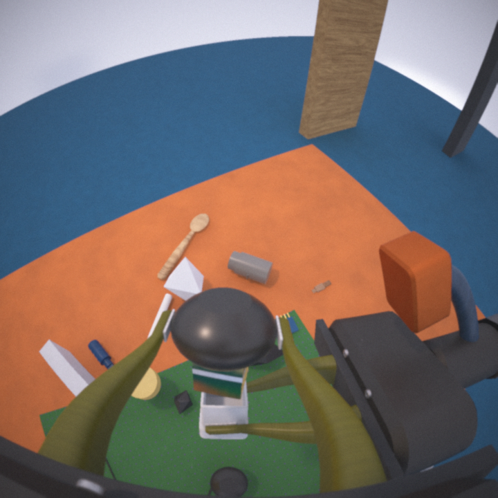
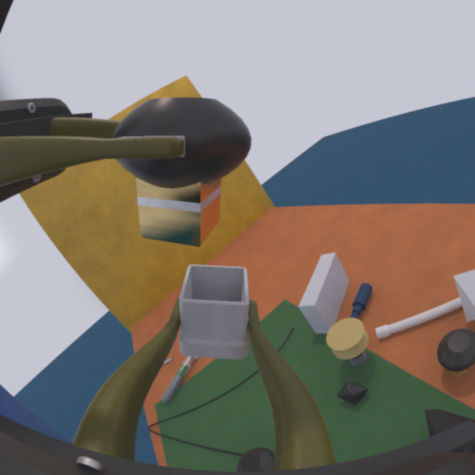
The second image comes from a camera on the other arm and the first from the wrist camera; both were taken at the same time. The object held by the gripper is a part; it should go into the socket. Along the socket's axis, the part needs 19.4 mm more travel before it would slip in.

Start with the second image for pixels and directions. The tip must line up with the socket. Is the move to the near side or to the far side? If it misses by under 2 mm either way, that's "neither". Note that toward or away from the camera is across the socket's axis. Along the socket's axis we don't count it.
near side
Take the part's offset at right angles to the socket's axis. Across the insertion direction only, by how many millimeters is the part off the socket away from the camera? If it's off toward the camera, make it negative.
+2.6 mm
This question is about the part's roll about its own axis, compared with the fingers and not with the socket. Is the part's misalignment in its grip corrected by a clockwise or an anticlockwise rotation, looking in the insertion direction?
Anticlockwise
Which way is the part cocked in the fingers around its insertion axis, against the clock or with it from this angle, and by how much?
With the clock, 10°
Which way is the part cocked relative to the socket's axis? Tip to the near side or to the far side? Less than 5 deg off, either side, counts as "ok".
ok
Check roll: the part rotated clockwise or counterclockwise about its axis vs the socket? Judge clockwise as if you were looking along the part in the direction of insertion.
clockwise
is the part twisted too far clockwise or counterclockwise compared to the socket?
clockwise
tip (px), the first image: (222, 380)
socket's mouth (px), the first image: (224, 390)
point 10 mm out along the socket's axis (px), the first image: (224, 377)
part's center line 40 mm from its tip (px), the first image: (224, 303)
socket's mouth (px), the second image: (215, 282)
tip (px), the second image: (182, 229)
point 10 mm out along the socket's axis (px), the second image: (216, 258)
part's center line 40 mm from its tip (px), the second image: (182, 104)
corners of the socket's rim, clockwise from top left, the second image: (191, 265), (244, 268), (245, 302), (182, 298)
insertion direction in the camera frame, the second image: [-0.06, 0.90, 0.43]
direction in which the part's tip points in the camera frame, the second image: [-0.05, 0.90, 0.43]
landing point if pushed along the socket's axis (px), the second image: (184, 278)
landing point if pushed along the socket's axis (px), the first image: (221, 407)
